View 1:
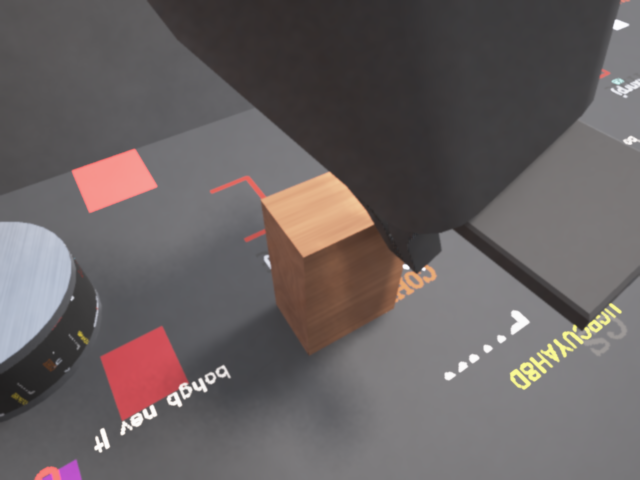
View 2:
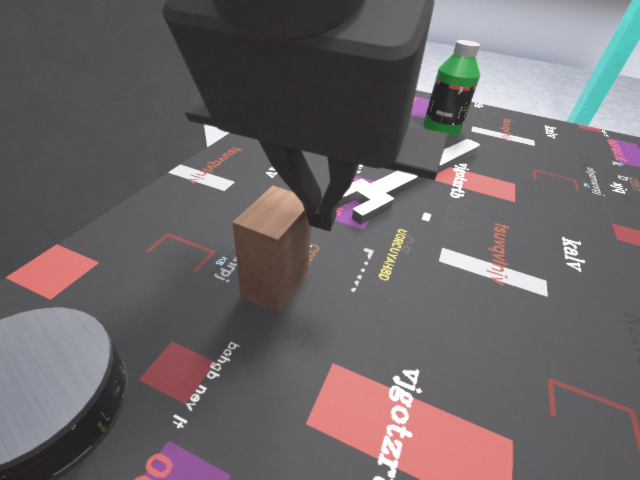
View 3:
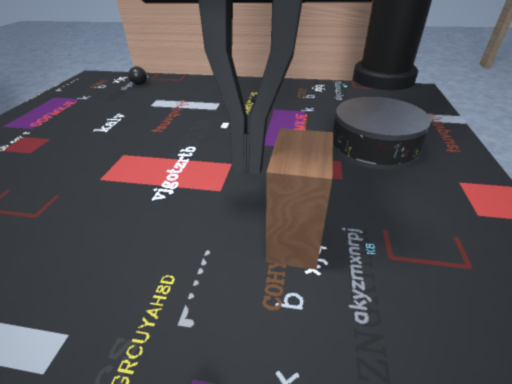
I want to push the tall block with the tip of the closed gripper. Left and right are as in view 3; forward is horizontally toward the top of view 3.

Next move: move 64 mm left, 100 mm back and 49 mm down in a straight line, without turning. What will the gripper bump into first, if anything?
Nothing
